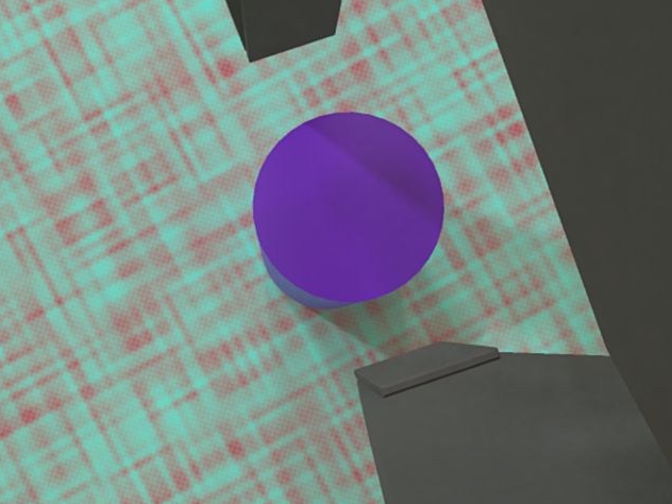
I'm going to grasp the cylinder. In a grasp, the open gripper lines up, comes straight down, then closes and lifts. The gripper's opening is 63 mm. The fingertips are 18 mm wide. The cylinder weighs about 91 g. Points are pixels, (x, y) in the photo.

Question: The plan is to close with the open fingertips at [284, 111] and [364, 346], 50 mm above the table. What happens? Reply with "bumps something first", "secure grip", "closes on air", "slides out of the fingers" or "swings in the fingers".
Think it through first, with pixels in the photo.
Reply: Way in: clear.
The fingers overlap it by 21 mm from their tips.
Width at the pads: 42 mm
Once gripped, the pads press on it head-on.
Weight: about 91 g
Center of mass: [335, 228], 4 mm horizontally from the middle of where it's gripped
The pads can hold that.
Answer: secure grip
